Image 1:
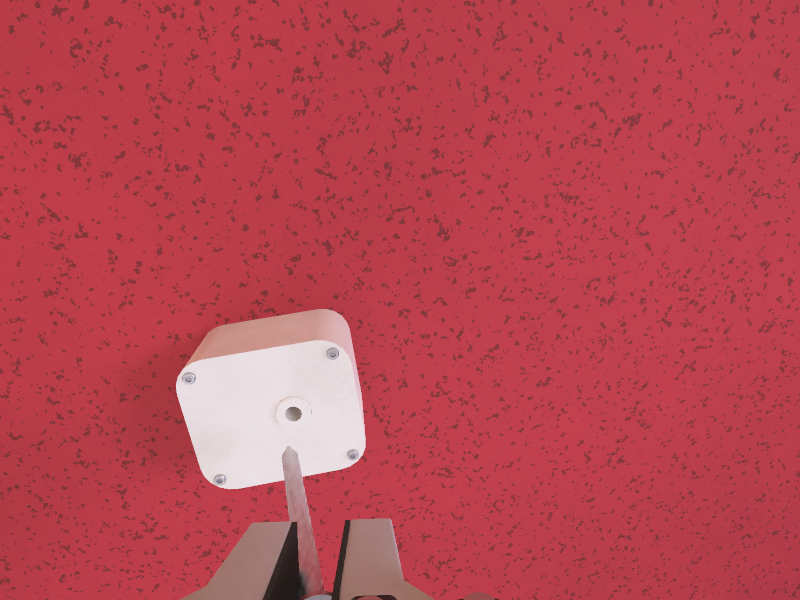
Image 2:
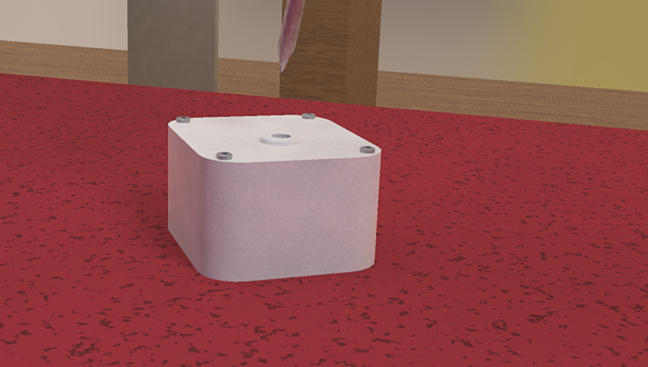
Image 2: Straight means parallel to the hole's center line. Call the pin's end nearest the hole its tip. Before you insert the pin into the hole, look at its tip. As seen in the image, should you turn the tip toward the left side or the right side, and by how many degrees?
The right side, 10 degrees
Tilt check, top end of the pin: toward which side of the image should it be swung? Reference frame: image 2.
Left
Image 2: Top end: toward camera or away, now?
toward
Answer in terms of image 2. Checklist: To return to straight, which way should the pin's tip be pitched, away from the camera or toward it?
The tip should be pitched 8° toward the camera.
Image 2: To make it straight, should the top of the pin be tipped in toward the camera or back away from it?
It should be tipped 8 degrees back away from the camera.
